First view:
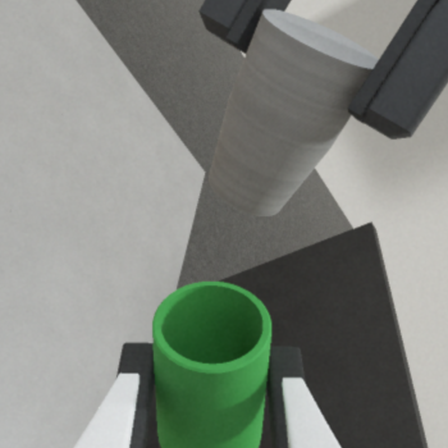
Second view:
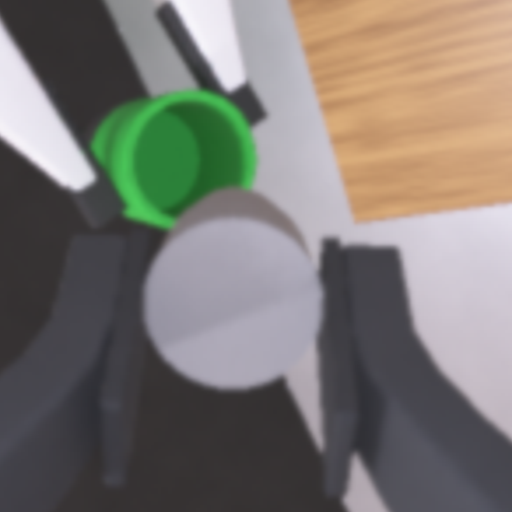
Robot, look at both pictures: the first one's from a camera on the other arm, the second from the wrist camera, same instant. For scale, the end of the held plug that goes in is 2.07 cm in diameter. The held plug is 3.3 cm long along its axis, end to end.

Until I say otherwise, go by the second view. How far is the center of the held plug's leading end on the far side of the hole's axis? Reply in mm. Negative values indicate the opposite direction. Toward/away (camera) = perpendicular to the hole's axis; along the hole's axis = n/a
1.7
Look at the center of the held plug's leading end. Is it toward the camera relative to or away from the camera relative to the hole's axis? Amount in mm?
Away, 1.7 mm
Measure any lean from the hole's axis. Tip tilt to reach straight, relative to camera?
16° toward the camera.
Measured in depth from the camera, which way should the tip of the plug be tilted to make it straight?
Toward the camera
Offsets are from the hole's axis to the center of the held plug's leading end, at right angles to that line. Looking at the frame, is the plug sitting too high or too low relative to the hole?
Too low
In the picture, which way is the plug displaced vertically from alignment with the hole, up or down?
Down
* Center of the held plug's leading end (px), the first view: [245, 190]
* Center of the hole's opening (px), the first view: [211, 321]
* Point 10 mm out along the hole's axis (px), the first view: [212, 283]
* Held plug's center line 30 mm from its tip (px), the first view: [314, 53]
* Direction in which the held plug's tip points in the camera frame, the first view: [-0.36, 0.81, 0.45]
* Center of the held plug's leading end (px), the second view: [235, 238]
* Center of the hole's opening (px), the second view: [191, 161]
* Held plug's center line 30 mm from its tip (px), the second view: [233, 298]
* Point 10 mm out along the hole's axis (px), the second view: [207, 161]
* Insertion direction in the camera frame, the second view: [-0.25, -0.18, 0.95]
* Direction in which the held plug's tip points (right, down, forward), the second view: [0.07, -0.35, 0.93]
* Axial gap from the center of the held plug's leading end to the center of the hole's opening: 25.7 mm
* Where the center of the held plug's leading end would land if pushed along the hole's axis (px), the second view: [191, 226]
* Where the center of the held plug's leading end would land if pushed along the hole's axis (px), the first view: [239, 288]
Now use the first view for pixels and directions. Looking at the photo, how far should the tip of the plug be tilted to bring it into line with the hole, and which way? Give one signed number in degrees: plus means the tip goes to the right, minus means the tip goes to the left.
21°
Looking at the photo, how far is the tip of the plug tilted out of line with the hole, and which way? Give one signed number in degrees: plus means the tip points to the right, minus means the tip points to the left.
-21°
